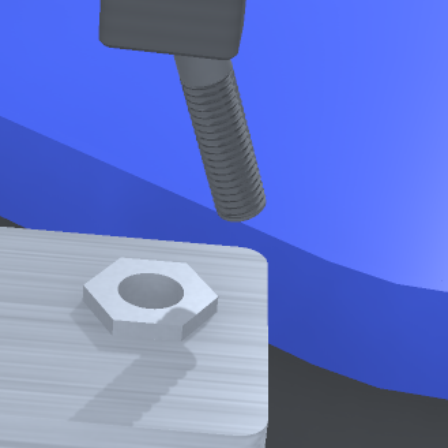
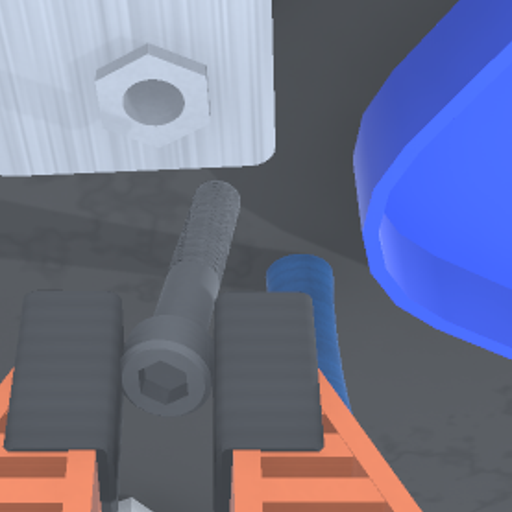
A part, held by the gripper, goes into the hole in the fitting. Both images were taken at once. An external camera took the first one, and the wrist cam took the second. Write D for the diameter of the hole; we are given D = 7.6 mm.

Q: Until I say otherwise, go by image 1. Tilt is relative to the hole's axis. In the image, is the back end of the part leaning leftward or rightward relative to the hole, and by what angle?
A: Leftward, 17°
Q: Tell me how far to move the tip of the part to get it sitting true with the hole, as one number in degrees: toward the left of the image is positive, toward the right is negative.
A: 17°
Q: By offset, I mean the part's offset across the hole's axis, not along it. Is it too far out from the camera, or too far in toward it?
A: Too far out from the camera, 7 mm.
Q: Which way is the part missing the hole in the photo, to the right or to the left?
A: It's missing it to the right.
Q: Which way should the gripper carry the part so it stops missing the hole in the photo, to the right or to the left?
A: It should carry it to the left.
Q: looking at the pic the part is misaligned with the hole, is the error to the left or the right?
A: to the right
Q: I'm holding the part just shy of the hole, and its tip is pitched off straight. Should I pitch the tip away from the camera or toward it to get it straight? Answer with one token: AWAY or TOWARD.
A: TOWARD
